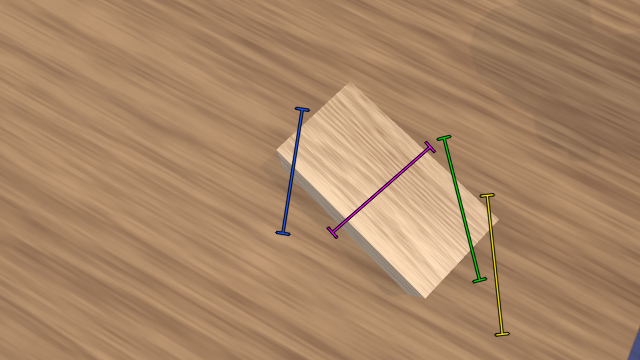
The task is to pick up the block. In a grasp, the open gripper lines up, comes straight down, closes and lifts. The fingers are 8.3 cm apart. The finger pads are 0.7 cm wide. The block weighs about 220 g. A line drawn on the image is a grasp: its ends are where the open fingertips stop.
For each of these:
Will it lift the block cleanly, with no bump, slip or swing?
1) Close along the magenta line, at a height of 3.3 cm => Yes.
